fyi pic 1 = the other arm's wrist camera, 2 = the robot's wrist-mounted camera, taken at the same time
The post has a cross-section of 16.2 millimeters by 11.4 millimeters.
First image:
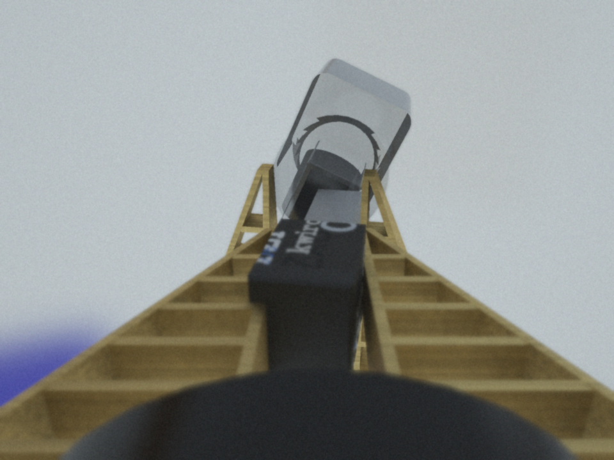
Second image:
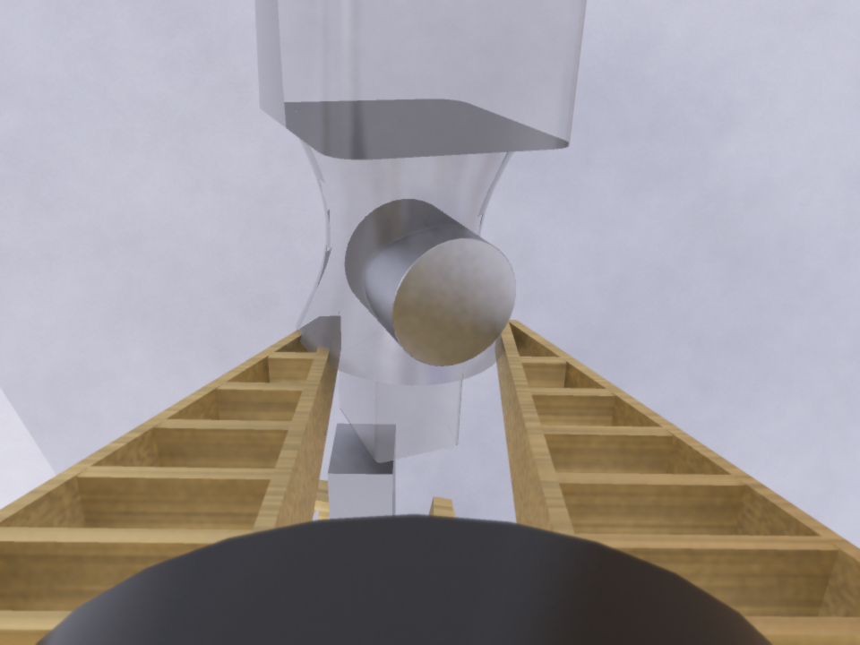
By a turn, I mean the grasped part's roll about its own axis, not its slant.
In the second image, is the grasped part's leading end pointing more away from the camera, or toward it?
Away

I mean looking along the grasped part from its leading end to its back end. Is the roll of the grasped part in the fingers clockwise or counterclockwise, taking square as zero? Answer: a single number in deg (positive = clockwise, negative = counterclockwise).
+24.2

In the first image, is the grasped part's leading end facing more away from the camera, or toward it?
Toward
